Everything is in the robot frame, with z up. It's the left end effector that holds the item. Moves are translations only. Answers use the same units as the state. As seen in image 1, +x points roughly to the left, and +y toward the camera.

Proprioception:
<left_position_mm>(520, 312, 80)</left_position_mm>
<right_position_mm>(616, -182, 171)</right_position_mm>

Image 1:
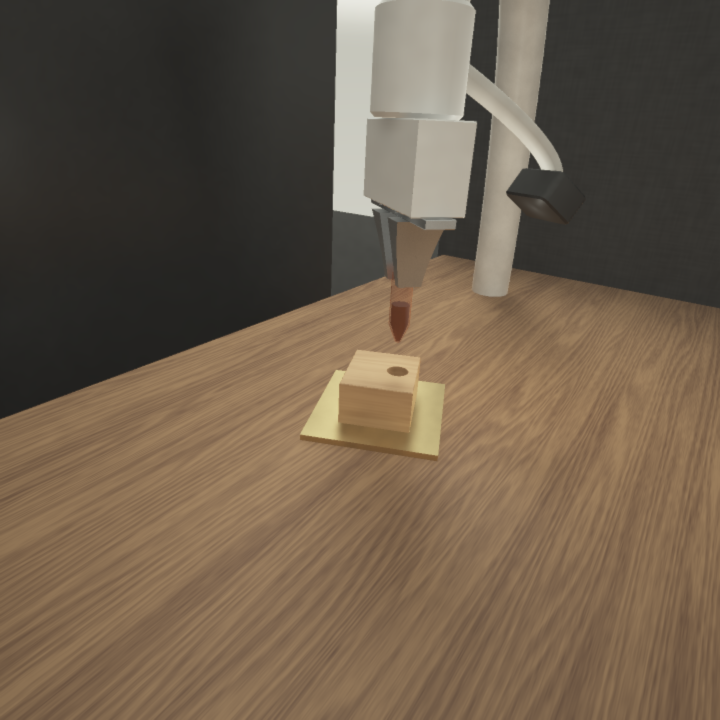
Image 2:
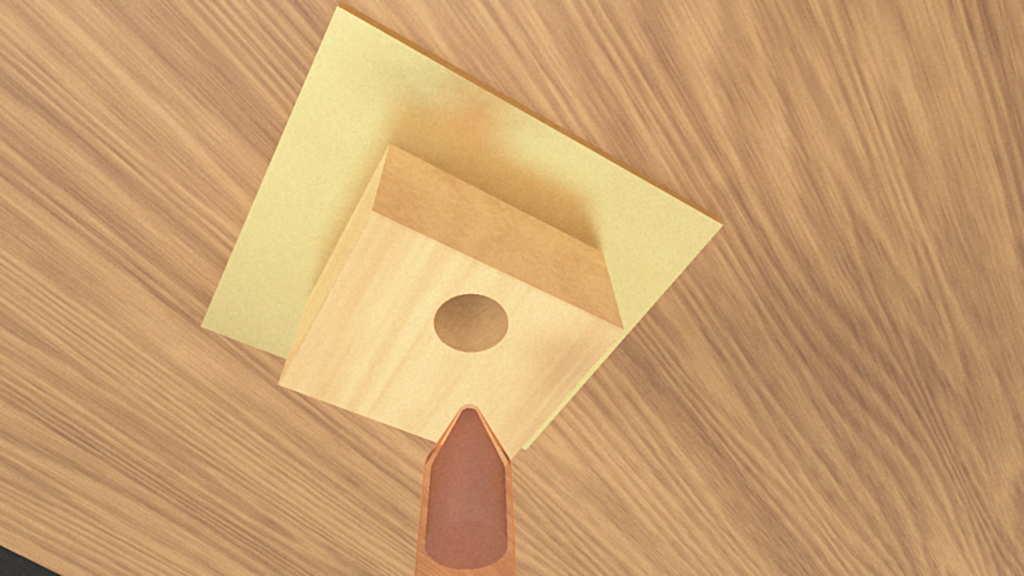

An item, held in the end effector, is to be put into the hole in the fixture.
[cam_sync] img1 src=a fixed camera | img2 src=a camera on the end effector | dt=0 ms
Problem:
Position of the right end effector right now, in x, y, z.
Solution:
(616, -182, 171)
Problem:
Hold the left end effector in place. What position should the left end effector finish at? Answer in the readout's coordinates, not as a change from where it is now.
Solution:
(520, 312, 80)
